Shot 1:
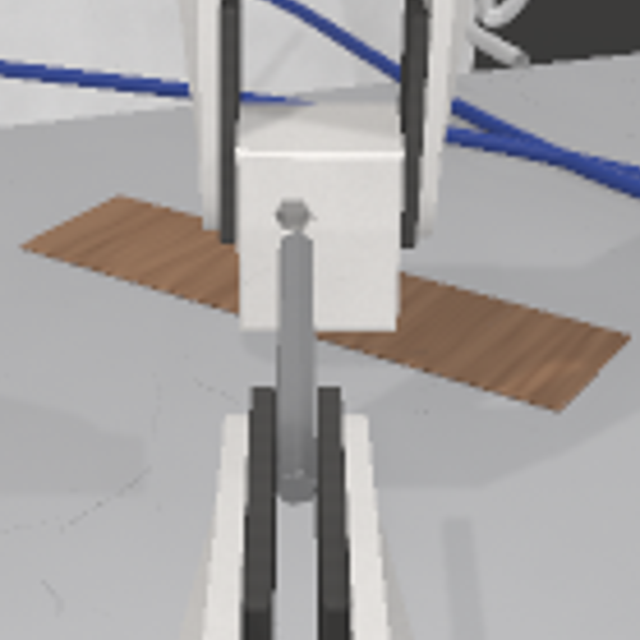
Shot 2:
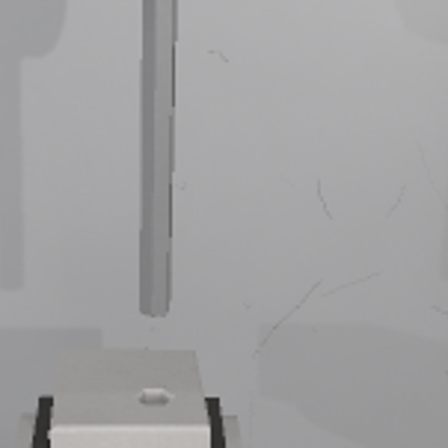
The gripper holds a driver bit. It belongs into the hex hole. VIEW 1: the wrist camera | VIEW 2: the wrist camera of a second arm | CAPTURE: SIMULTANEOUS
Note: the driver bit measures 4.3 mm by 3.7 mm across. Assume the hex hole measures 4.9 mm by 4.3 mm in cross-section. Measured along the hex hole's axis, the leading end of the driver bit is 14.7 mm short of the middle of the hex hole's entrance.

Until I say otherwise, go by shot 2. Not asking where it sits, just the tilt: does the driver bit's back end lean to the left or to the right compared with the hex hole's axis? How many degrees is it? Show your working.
Tip at (154,312)
30 mm back along its center line: (158,80)
If it were straight, that would be at (158,80)
The difference has a component of 0.6 px to the left
At about 8.3 px/mm, that's 0.6 / 8.3 = 0.1 mm
Its back end leans asin(0.1 / 30) = 0° that way
=> 0 deg
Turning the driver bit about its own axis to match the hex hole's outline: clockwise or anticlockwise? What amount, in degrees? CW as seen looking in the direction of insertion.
Unclear from this view: probably between 23 deg clockwise and 14 deg anticlockwise. A closer look or another angle would help.
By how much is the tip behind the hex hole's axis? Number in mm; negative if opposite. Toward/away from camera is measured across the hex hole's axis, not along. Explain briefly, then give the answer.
Shot 2: tip at (154,312), hex hole at (154,396)
Shot 1: tip at (295,244), hex hole at (293,218)
Let g be the gap along the axis, d the offset away from shot 2's camera, and s the offset to the right in shot 2
s ≈ -0.2 mm
In shot 2 it looks 11.3 mm out along the axis: 0.9 g + 0.44 d = 11.3
In shot 1 it looks 3.1 mm out along the axis: 0.46 g + 0.89 d - 0.04 s = 3.1
Solving: g = 14.5 mm, d = -4.0 mm
=> -4.0
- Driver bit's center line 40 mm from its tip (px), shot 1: (296,435)
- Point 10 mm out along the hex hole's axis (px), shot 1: (293,255)
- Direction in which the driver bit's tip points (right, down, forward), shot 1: [-0.05, -0.57, 0.82]
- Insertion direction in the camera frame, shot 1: [-0.05, -0.57, 0.82]
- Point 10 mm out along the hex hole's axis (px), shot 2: (155,332)
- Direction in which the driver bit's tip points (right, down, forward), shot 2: [-0.04, 0.91, 0.42]
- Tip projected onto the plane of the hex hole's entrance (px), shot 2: (152,409)
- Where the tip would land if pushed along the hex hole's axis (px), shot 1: (296,190)
